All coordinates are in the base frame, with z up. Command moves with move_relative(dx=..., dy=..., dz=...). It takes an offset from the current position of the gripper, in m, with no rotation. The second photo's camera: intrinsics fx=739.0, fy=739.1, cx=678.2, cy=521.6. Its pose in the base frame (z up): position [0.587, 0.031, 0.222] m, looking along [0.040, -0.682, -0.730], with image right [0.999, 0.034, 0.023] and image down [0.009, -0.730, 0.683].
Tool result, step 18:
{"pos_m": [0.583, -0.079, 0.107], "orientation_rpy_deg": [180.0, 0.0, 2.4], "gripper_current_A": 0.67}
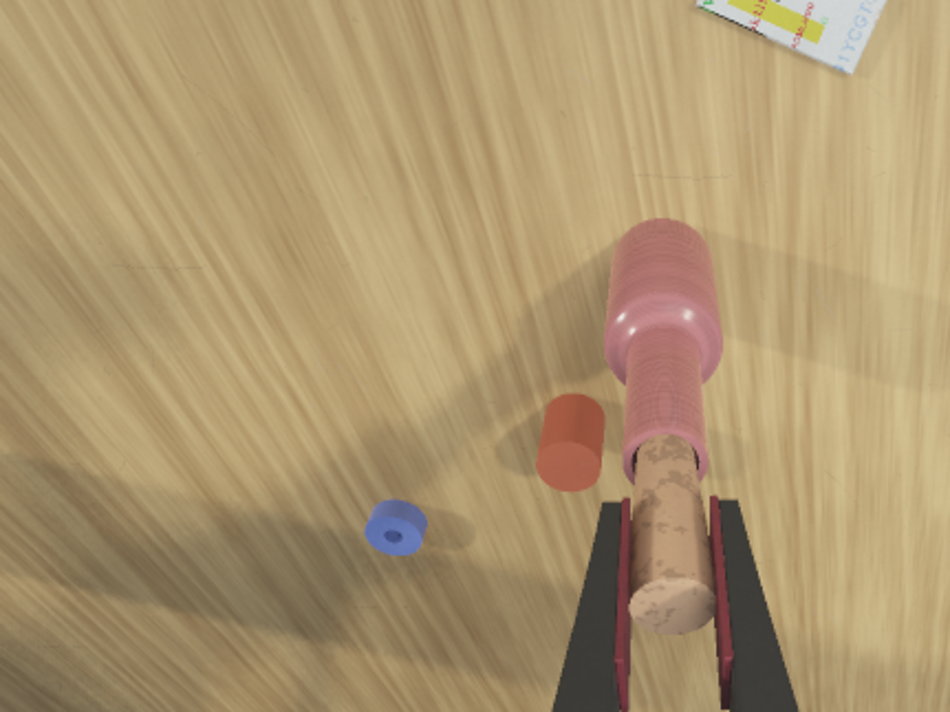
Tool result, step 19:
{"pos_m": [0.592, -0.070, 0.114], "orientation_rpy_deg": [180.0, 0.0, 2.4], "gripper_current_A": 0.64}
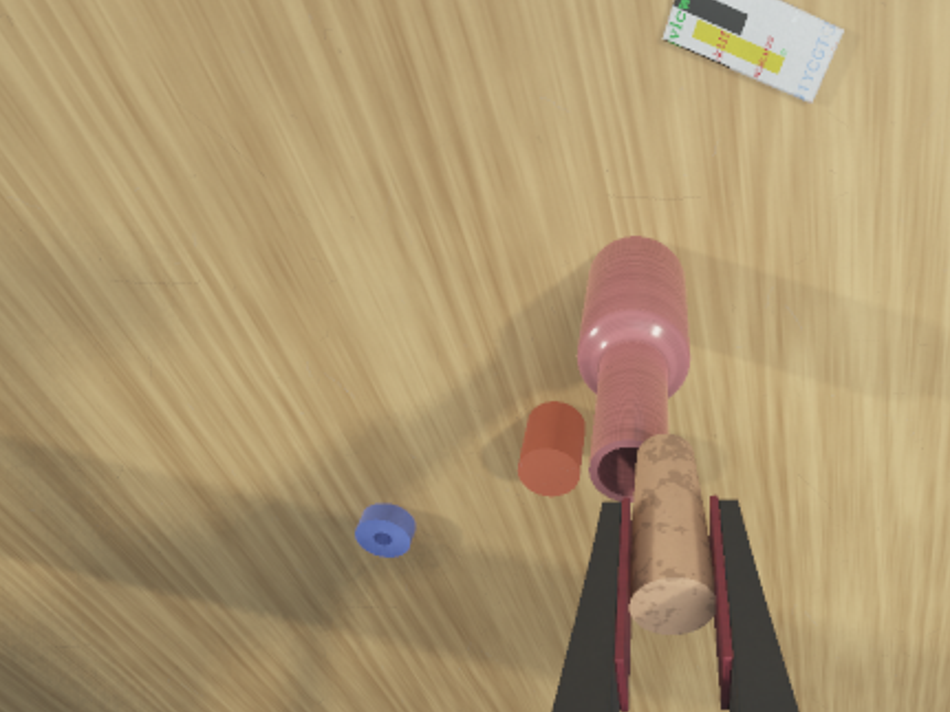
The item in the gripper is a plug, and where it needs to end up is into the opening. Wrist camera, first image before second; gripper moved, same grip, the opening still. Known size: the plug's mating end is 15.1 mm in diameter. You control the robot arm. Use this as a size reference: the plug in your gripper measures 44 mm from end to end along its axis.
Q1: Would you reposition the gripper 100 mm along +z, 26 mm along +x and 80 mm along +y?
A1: move_relative(dx=0.026, dy=0.080, dz=0.100)
